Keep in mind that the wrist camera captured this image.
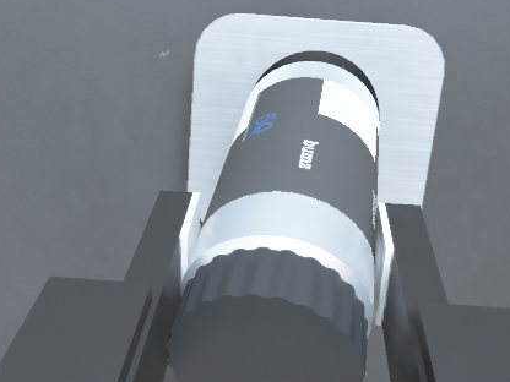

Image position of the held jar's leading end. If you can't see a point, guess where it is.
(310, 120)

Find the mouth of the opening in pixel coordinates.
(312, 118)

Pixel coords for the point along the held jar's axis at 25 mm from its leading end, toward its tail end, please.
(301, 169)

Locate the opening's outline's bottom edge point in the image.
(309, 182)

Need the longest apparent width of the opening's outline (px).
135

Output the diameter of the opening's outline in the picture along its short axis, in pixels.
130

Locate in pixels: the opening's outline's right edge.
(379, 119)

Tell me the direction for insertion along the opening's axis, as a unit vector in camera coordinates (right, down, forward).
[0.07, -0.30, 0.95]

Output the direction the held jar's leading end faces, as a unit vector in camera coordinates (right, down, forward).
[0.20, -0.60, 0.78]

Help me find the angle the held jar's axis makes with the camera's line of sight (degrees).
29

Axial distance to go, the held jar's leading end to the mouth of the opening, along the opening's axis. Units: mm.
Can't tell exactly from nearly end-on: roughly 1 to 22 mm. A look from the side would settle it.

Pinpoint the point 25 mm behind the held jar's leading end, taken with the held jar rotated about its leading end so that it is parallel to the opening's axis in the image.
(316, 137)

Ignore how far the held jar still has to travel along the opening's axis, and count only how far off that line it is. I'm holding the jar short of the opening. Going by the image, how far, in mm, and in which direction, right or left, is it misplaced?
1 mm, left

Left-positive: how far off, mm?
1 mm

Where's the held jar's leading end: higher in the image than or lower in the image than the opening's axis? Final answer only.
higher

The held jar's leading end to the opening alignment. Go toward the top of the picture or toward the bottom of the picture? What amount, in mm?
1 mm down

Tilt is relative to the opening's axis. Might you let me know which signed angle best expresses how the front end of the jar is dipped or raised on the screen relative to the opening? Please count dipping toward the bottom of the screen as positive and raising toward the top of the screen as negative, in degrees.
-19°

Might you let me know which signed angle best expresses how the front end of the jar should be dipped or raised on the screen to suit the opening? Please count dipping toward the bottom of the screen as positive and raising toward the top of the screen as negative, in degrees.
+19°
